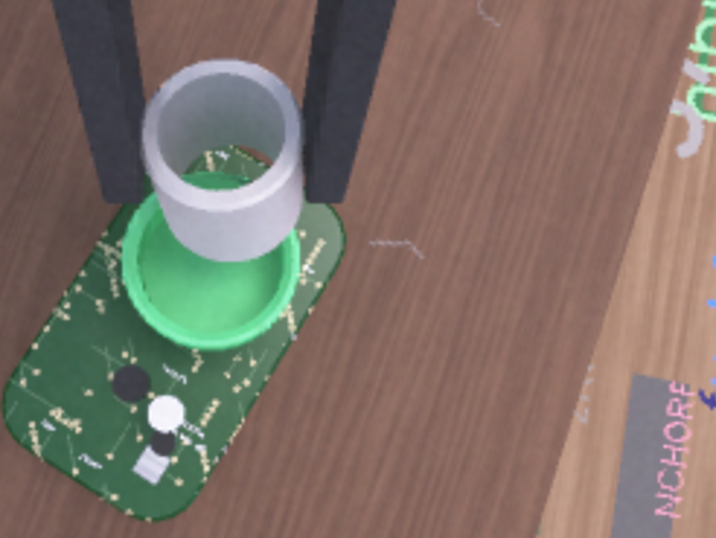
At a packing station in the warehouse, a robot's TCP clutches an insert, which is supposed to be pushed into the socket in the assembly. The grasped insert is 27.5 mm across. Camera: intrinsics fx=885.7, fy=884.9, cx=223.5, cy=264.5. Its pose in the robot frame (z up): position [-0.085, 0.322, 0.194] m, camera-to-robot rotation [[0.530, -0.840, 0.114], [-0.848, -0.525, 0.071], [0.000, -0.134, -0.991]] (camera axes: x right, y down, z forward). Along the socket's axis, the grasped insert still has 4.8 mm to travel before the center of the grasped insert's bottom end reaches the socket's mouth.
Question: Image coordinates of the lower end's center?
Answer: x=231, y=195

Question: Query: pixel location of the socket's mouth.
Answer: x=210, y=258

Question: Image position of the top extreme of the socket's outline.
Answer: x=210, y=185

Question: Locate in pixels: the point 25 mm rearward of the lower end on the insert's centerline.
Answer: x=222, y=140

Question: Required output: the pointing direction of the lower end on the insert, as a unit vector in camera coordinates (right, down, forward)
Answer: [0.07, 0.29, 0.95]

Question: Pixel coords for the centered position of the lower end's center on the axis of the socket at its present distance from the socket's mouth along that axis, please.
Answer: x=210, y=254

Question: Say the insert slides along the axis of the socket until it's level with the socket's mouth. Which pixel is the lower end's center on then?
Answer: x=231, y=200

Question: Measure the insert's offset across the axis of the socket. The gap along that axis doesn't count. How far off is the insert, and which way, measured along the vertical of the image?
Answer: 12 mm toward the top

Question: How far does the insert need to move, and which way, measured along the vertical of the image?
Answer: 12 mm toward the bottom

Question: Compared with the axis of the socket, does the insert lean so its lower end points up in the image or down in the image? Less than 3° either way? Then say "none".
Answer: Down

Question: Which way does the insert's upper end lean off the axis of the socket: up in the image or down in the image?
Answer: Up

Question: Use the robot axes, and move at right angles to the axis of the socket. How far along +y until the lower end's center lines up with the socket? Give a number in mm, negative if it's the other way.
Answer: -3

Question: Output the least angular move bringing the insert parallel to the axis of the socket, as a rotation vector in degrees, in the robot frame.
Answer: [8, -6, 0]

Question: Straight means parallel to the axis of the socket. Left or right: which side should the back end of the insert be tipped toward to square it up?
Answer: Right

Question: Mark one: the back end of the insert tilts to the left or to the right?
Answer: left

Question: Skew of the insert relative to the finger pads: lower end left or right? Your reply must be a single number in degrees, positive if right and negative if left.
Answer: +4.2

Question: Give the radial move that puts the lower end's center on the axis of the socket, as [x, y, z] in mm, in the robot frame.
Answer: [-12.2, -2.7, 0.0]
